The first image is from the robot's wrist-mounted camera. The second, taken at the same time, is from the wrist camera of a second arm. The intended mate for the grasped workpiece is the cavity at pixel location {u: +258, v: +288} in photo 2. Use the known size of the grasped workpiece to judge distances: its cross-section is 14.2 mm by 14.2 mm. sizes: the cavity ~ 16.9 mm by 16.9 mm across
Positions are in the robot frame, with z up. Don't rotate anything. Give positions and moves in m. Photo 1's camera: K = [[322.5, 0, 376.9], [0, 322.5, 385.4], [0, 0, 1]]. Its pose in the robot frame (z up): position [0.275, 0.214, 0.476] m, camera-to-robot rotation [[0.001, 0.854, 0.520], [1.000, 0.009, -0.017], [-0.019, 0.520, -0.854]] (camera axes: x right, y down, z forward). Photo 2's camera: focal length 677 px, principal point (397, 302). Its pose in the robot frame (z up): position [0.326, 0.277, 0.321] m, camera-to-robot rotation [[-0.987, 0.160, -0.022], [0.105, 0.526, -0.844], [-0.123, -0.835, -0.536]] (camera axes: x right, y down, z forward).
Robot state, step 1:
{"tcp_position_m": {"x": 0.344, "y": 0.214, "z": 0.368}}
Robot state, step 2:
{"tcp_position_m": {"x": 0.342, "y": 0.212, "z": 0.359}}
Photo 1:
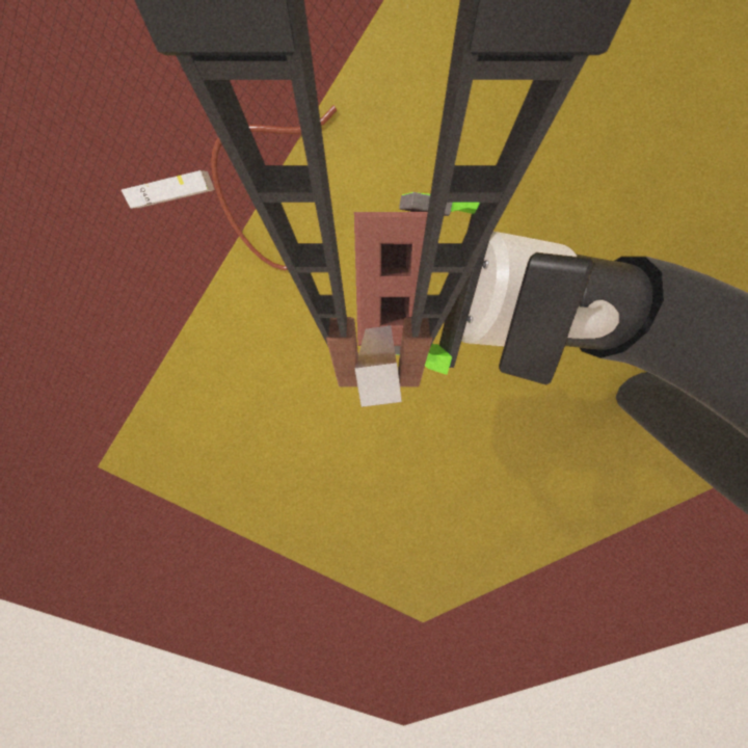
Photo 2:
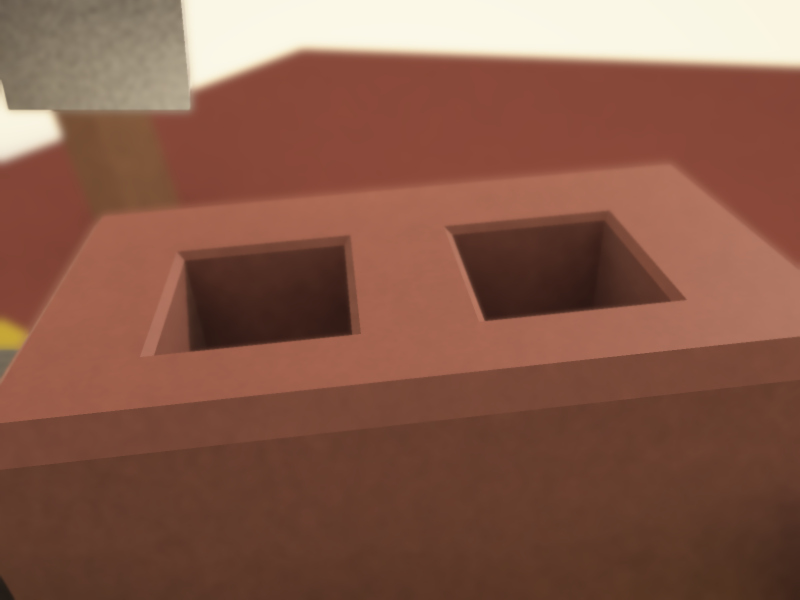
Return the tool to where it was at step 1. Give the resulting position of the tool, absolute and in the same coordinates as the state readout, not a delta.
{"x": 0.344, "y": 0.214, "z": 0.368}
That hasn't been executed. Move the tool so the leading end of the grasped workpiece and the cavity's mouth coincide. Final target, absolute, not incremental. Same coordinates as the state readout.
{"x": 0.332, "y": 0.221, "z": 0.341}
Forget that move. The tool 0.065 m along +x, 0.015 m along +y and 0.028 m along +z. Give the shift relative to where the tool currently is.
{"x": 0.065, "y": 0.015, "z": 0.028}
